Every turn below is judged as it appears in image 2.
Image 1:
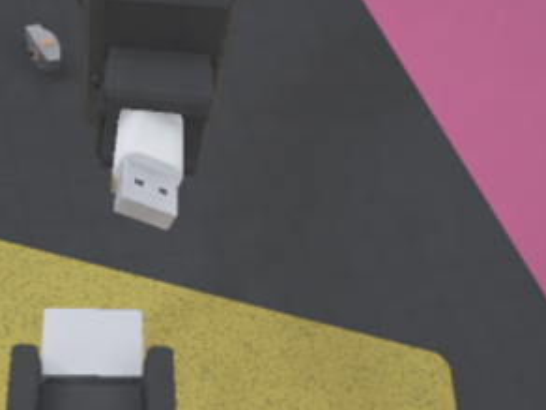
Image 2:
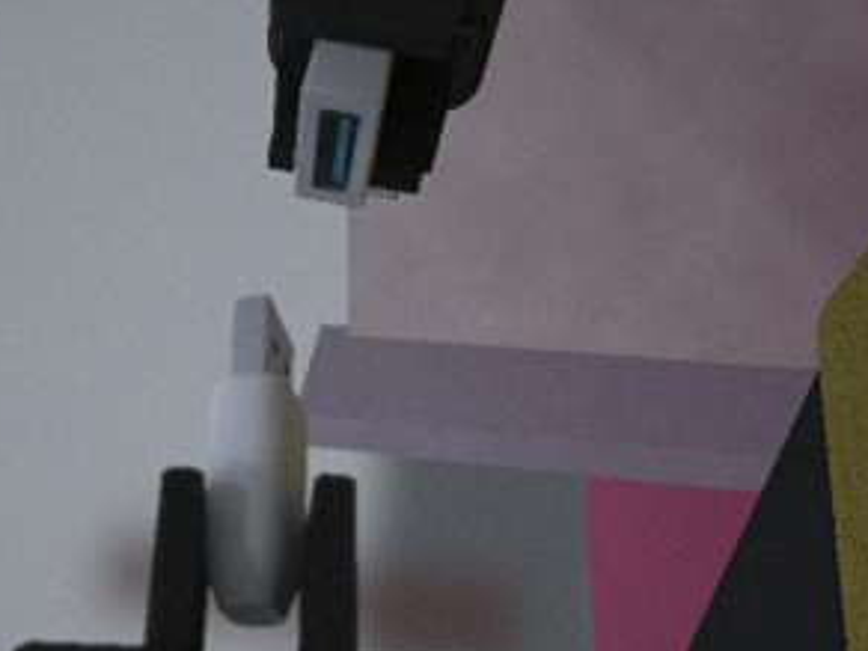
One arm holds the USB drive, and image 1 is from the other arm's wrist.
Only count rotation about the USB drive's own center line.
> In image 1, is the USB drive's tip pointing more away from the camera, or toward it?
Toward
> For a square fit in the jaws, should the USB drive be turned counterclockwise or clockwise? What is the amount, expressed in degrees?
18° clockwise
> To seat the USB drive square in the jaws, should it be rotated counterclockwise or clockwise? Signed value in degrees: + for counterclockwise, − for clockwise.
-18
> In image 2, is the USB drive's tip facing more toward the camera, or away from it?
Away
